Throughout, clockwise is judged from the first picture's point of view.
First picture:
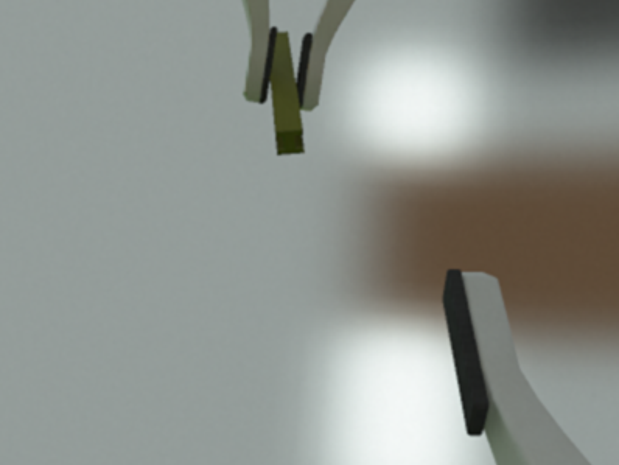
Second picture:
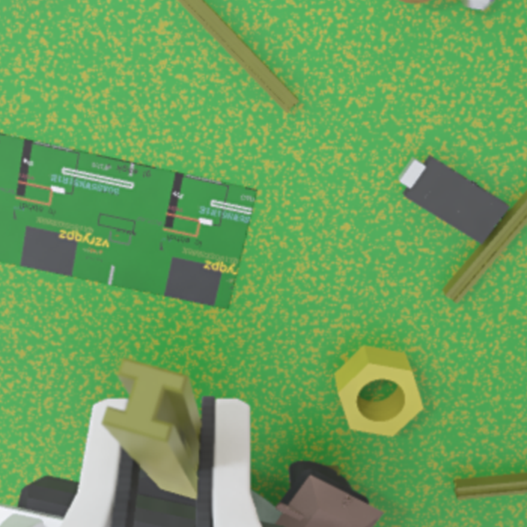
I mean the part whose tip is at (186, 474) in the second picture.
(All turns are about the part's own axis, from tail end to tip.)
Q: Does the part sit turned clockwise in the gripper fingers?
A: no
